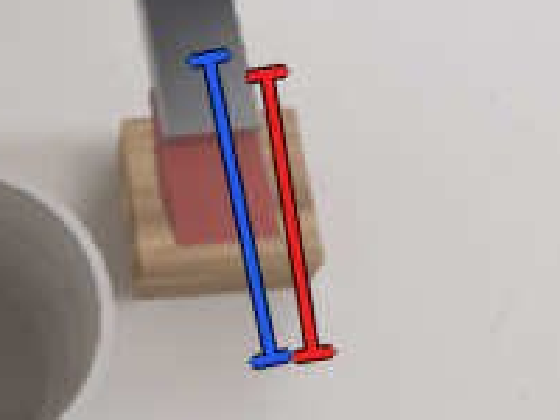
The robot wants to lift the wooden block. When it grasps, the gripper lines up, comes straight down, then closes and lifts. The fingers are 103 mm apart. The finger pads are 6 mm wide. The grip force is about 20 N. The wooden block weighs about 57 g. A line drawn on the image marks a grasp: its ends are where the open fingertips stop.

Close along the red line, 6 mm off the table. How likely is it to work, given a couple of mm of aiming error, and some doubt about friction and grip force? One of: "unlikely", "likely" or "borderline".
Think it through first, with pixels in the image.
Open fingertips: (266, 74) and (313, 354)
Way in: clear.
The fingers overlap it by 23 mm from their tips.
Width at the pads: 54 mm
Once gripped, the pads press on it head-on.
Weight: about 57 g
Center of mass: (214, 203), 29 mm horizontally from the middle of where it's gripped
The pads can hold that.
Answer: likely
